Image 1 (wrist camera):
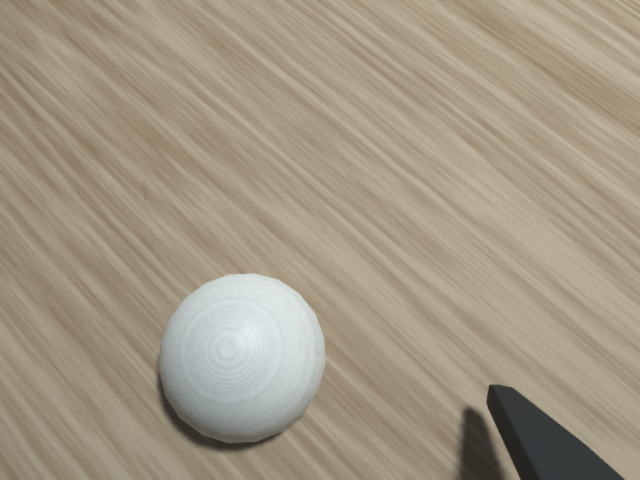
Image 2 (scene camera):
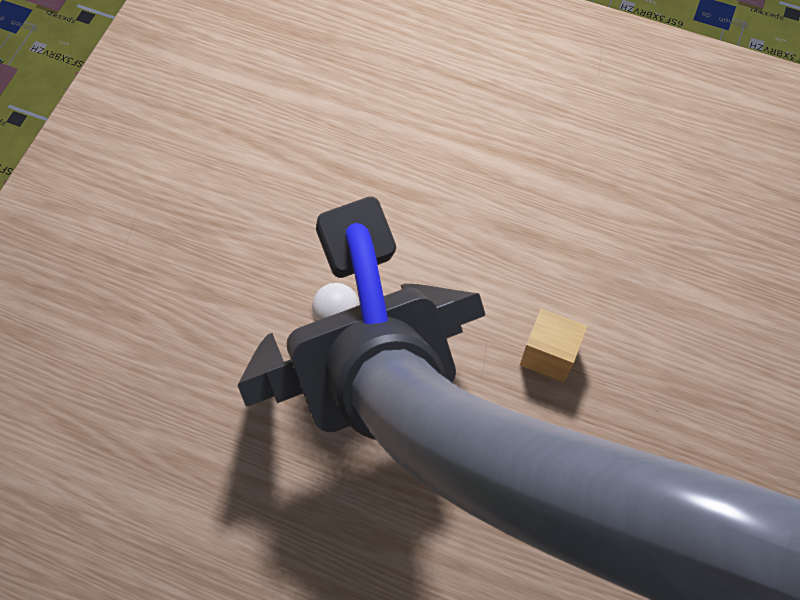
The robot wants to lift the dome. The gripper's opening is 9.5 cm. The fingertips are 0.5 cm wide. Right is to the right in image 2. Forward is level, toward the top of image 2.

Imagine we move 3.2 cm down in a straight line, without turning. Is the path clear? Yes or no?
No
